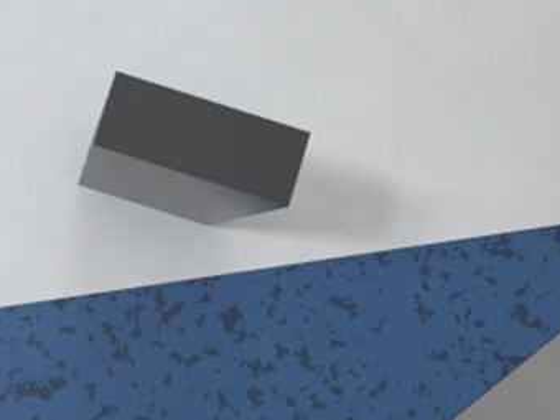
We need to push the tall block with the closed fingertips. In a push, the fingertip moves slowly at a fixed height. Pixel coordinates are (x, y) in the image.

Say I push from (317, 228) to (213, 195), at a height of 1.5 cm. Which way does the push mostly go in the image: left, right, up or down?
left

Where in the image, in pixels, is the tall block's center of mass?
(171, 163)

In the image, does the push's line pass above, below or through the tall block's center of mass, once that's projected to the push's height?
Through it

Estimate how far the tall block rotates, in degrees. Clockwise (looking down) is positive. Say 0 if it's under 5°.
0
